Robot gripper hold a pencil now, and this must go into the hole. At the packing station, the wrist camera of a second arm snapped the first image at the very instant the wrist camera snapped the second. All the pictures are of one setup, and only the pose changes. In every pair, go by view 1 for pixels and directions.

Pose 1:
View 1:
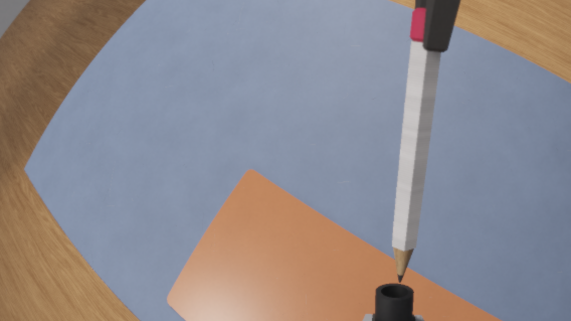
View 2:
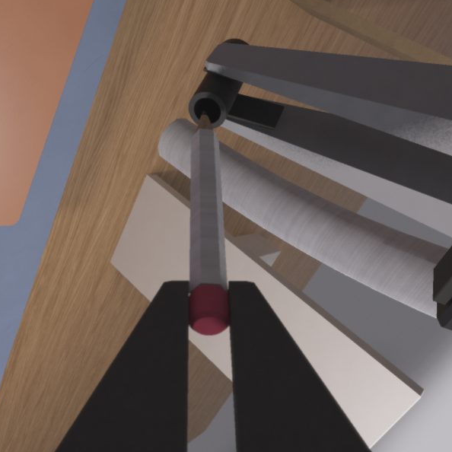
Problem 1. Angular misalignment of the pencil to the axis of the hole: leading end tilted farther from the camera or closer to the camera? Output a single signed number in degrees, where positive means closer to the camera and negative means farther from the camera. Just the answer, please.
-17

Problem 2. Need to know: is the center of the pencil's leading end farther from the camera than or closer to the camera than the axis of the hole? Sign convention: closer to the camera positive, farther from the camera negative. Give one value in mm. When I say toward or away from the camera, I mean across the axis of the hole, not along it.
-0.2
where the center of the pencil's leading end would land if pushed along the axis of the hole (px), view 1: [399, 291]
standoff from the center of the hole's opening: 3.8 mm

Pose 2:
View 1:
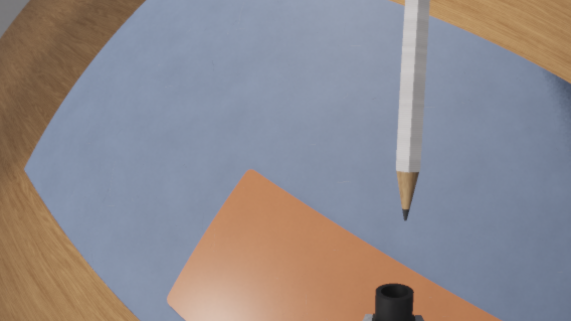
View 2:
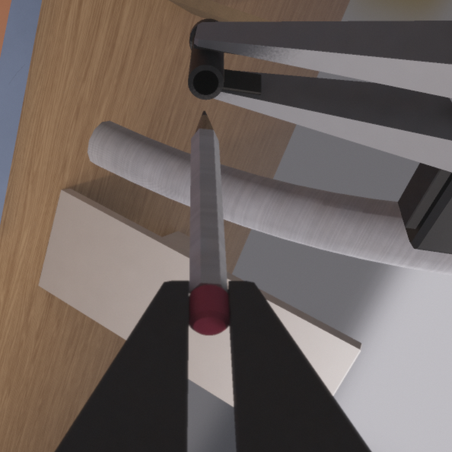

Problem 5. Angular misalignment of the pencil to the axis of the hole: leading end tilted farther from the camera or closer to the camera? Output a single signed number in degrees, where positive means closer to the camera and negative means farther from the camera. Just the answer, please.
-3

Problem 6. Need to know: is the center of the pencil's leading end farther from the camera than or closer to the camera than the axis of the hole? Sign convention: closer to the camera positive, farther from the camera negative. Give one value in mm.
-0.2
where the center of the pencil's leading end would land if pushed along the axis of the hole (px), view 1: [402, 291]
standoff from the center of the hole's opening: 26.5 mm

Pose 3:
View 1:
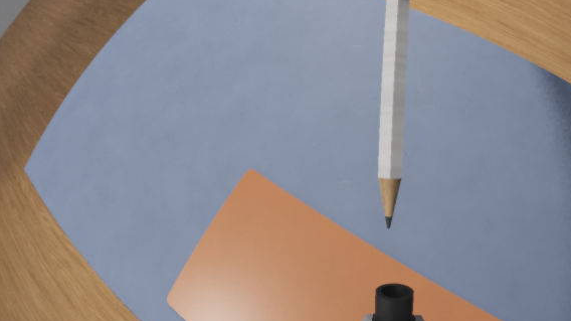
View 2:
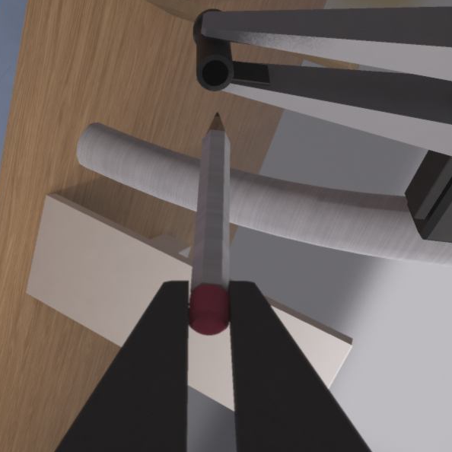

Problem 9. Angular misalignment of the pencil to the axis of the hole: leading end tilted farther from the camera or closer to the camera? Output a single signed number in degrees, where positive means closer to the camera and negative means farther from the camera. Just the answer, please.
3

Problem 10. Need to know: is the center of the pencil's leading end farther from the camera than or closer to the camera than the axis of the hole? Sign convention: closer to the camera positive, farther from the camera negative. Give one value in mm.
0.5
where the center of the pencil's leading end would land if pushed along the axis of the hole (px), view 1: [386, 291]
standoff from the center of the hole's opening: 23.8 mm

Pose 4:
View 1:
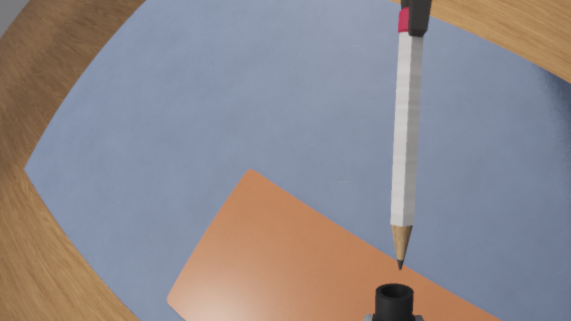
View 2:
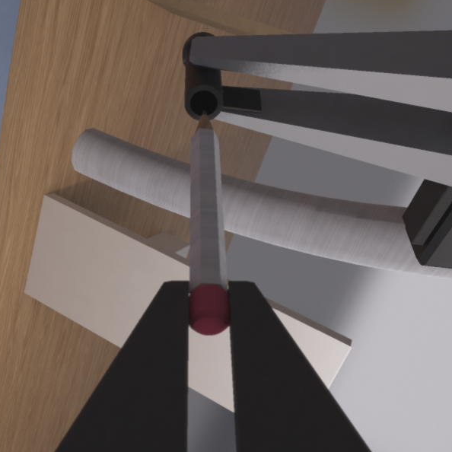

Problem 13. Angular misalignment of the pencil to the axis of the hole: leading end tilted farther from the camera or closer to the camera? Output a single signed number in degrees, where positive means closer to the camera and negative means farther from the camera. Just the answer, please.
0

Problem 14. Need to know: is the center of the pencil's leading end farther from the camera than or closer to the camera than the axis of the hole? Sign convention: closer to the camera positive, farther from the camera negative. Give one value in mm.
-0.2
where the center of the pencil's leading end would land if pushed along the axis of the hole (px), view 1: [399, 291]
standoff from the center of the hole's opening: 8.5 mm
